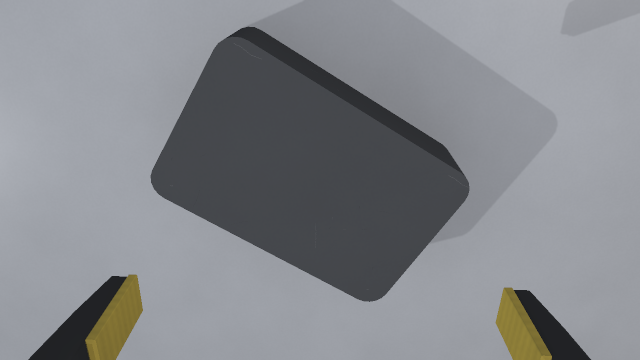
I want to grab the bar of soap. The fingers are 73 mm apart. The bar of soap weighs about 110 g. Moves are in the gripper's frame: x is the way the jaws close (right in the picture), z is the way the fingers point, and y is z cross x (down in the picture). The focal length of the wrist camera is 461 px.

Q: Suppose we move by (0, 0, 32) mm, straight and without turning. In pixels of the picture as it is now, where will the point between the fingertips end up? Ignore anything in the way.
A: (321, 221)

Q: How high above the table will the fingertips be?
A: 55 mm

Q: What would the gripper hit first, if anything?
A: Nothing

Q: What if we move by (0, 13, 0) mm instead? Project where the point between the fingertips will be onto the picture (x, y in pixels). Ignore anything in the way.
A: (317, 346)

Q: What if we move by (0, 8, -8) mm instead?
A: (317, 357)

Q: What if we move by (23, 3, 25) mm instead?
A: (410, 247)
